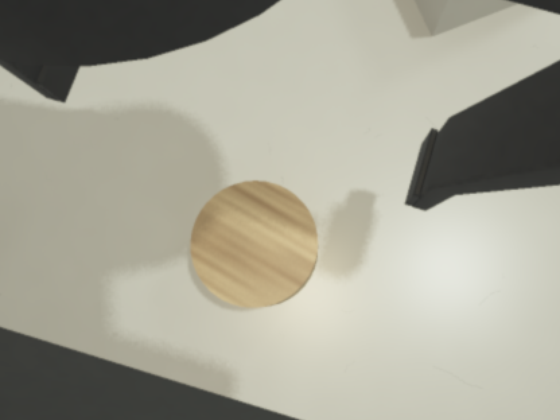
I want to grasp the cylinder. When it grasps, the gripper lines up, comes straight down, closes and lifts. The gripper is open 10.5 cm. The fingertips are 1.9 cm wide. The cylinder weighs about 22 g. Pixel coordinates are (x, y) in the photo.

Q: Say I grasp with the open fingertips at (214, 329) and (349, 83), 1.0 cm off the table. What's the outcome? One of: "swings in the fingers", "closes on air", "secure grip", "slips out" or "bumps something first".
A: secure grip
